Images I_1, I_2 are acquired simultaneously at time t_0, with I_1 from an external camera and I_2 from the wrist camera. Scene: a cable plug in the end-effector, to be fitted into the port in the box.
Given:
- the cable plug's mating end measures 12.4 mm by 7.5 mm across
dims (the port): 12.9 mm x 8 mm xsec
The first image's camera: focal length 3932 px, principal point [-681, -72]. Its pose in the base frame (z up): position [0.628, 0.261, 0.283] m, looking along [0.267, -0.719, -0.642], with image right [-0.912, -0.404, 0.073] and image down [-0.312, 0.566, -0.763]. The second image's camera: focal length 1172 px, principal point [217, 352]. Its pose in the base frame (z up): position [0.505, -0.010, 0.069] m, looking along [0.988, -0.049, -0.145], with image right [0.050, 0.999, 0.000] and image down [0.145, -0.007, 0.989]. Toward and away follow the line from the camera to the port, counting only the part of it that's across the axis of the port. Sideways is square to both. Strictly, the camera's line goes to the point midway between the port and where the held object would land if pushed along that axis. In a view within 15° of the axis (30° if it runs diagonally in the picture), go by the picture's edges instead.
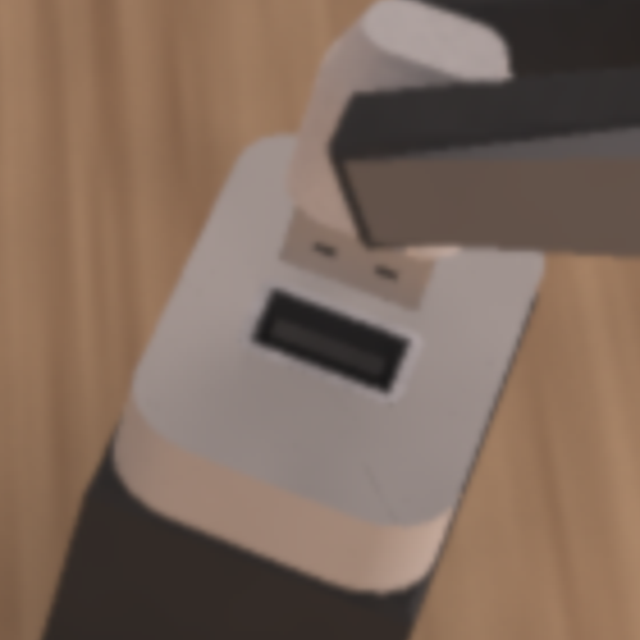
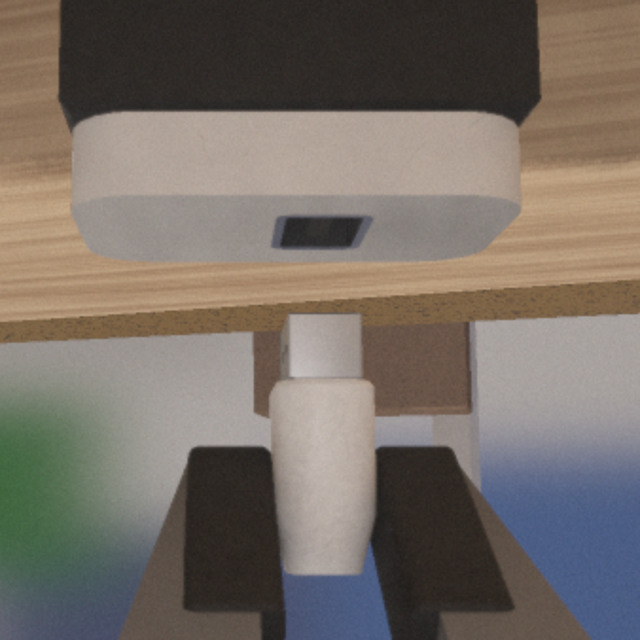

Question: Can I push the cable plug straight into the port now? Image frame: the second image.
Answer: Yes. It's lined up and straight, so guide it straight in.
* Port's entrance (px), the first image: [330, 340]
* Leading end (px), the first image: [358, 261]
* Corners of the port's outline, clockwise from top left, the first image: [272, 286], [412, 339], [389, 396], [247, 341]
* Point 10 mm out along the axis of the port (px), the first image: [357, 260]
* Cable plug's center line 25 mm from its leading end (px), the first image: [430, 48]
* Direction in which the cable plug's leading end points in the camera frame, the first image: [-0.07, 0.76, 0.64]
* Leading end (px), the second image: [319, 322]
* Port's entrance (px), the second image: [319, 232]
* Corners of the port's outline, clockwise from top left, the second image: [286, 217], [364, 217], [350, 247], [279, 247]
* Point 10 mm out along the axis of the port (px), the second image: [321, 324]
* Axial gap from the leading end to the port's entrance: 9.8 mm
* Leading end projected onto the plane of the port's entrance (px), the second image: [318, 232]
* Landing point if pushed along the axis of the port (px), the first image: [331, 339]
